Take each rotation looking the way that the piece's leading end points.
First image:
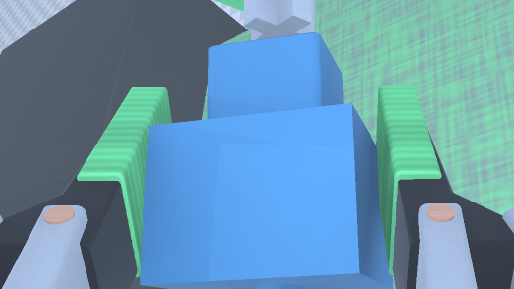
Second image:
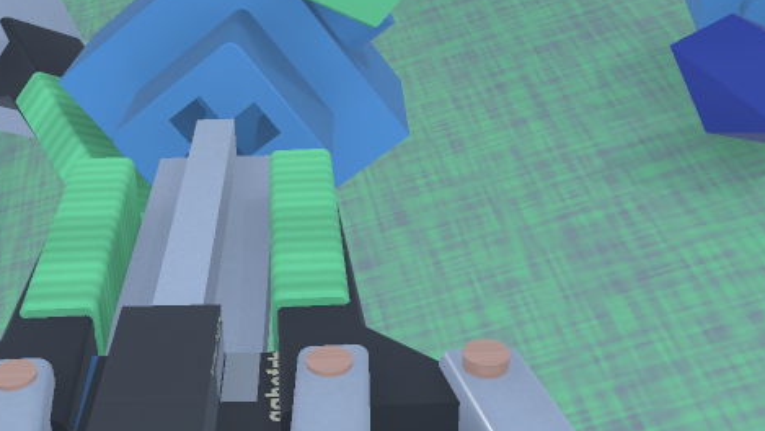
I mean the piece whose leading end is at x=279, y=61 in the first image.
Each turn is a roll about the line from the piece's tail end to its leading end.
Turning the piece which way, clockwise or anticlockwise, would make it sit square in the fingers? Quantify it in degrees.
13° clockwise
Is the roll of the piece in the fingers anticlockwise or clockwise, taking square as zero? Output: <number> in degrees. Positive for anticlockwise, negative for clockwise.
13
